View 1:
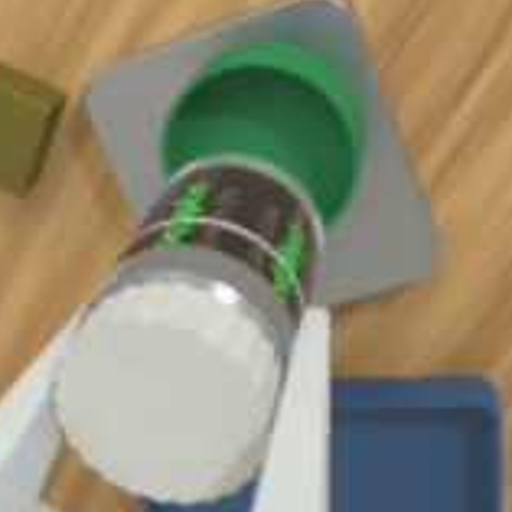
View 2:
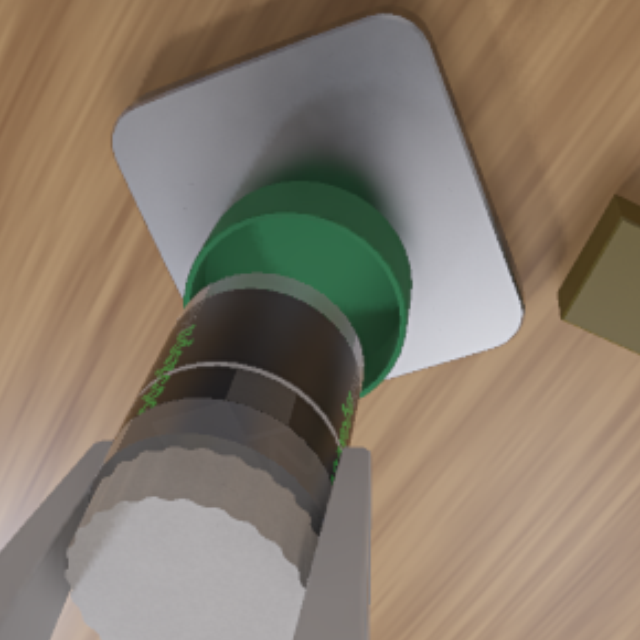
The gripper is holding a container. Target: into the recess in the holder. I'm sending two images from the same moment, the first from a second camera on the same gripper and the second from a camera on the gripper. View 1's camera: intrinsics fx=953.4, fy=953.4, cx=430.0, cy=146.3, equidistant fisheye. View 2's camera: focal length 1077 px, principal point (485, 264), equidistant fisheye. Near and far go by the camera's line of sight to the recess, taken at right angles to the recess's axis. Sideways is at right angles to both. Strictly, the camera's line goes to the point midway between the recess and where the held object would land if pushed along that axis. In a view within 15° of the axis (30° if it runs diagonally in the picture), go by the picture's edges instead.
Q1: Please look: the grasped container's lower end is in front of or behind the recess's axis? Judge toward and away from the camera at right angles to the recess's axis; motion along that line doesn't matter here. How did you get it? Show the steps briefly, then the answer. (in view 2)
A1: View 2: leading end at (268, 356), recess at (293, 317)
View 1: leading end at (238, 231), recess at (258, 158)
Let g be the gap along the axis, d the offset away from view 2's camera, and s the offset to the right in view 2
s ≈ -2.2 mm
In view 2 it looks 8.8 mm out along the axis: 0.49 g + 0.87 d + 0.01 s = 8.8
In view 1 it looks 16.4 mm out along the axis: 0.39 g - 0.92 d + 0.09 s = 16.4
Solving: g = 28.5 mm, d = -5.9 mm
Answer: In front
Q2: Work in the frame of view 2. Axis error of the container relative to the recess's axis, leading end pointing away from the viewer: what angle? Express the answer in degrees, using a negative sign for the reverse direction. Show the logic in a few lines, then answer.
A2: Leading end at (268, 356)
50 mm back along its center line: (213, 513)
If it were straight, that would be at (213, 513)
The difference has a component of 0.0 px away from the viewer
At about 4.83 px/mm, that's 0.0 / 4.83 = 0.0 mm
Its tail end leans asin(0.0 / 50) = 0° that way
Answer: 0
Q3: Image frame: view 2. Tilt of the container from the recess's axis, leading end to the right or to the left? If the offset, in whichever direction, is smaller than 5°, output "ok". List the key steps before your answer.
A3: Leading end at (268, 356)
50 mm back along its center line: (213, 513)
If it were straight, that would be at (213, 513)
The difference has a component of 0.0 px to the left
At about 6.41 px/mm, that's 0.0 / 6.41 = 0.0 mm
Its tail end leans asin(0.0 / 50) = 0° that way
Answer: ok
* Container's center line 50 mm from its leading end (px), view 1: (187, 351)
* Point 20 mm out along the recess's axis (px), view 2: (278, 362)
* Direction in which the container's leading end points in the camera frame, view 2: [0.00, -0.42, 0.91]
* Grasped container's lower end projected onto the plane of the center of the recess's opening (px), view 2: (291, 291)
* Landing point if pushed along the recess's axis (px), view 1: (259, 182)
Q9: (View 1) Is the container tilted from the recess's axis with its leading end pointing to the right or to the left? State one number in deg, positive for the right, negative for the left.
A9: 0
